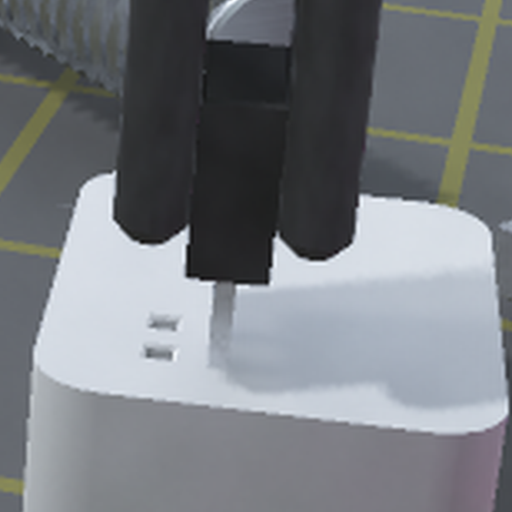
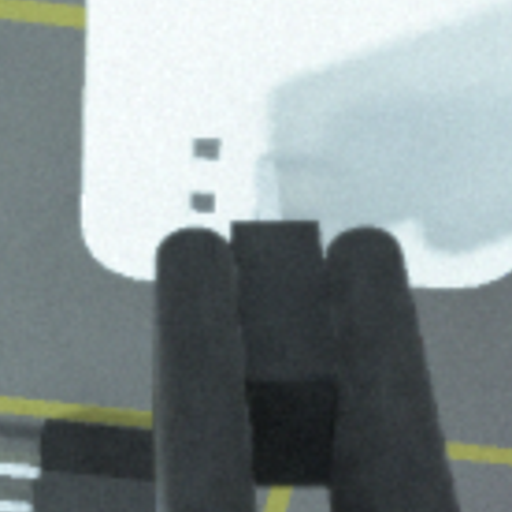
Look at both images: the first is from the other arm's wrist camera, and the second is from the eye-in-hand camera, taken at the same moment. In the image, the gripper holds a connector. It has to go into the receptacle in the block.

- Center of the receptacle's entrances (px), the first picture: [162, 336]
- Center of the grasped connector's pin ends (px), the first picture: [218, 345]
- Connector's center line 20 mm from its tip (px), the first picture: [244, 98]
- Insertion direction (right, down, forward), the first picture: [-0.06, 0.92, 0.39]
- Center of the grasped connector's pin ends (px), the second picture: [261, 193]
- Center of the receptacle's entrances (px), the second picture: [206, 178]
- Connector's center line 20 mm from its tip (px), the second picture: [284, 409]
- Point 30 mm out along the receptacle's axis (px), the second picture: [229, 505]
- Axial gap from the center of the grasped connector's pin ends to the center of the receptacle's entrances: 0 mm
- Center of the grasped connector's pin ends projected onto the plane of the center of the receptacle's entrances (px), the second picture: [261, 190]
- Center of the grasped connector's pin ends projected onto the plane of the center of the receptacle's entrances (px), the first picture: [217, 349]

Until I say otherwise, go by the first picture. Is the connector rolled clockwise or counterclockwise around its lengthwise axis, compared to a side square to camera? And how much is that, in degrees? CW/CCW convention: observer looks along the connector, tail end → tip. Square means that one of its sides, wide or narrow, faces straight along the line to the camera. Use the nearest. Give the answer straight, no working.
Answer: Counterclockwise, 1°

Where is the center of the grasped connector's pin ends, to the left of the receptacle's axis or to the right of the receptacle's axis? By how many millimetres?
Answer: Right, 4 mm

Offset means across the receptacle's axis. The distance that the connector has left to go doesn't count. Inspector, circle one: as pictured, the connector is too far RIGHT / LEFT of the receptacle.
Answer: Right

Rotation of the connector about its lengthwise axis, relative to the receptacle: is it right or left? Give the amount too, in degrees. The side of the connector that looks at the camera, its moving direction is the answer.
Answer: Right, 2°

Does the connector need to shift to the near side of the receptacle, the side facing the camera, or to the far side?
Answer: far

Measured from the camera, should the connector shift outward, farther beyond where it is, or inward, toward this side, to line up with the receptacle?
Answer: Outward

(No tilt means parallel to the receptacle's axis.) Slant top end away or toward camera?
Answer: away

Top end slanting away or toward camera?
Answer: toward

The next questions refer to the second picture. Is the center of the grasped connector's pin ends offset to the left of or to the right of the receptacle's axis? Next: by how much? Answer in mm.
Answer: Right, 4 mm

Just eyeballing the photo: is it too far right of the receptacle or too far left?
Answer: It's too far right.
